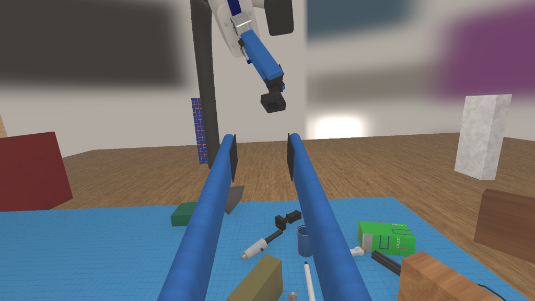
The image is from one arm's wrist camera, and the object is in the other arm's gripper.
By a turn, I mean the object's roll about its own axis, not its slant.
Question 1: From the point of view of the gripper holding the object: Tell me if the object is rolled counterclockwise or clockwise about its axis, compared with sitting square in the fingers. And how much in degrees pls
13.1 degrees clockwise
